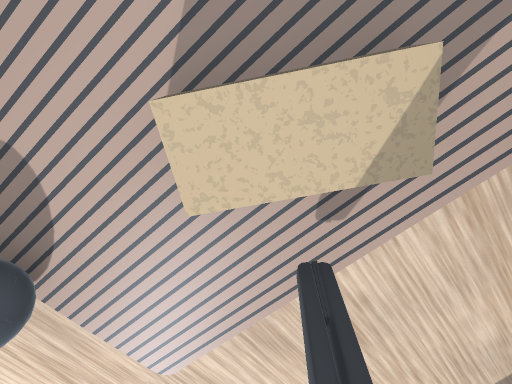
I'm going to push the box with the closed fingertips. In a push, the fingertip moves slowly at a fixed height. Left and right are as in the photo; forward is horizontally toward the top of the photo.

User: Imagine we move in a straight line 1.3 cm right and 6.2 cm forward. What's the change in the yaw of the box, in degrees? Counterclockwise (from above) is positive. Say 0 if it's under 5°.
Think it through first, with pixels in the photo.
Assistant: The push goes from (312, 268) to (359, 143).
In the photo, it goes mostly up.
The center of mass is at (294, 133).
The push's line passes right of the center of mass.
Pushing up, right of the center of mass, turns it counterclockwise.
Answer: 22

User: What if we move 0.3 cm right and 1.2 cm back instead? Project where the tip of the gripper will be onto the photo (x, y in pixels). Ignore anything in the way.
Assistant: (317, 286)
